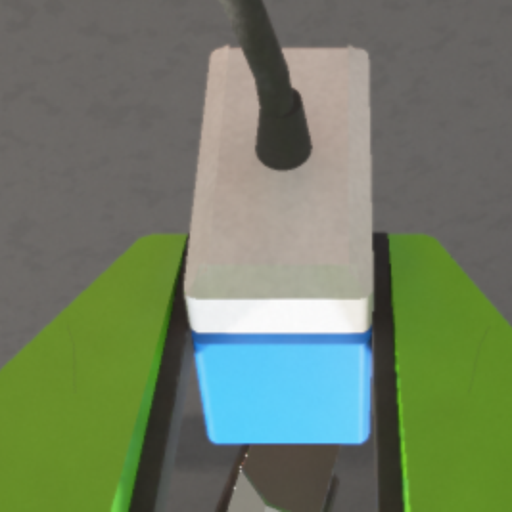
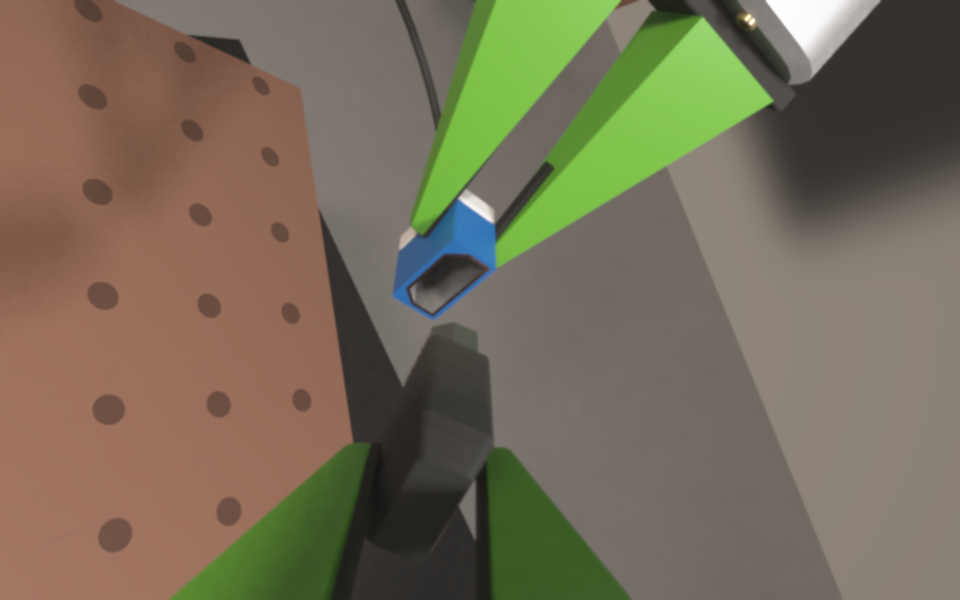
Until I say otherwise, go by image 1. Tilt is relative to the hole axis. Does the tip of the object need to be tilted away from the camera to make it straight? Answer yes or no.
no
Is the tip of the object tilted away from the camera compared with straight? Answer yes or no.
yes
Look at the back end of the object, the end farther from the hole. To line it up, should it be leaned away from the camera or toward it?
Away
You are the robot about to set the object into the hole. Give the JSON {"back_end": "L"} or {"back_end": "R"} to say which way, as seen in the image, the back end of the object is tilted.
{"back_end": "L"}
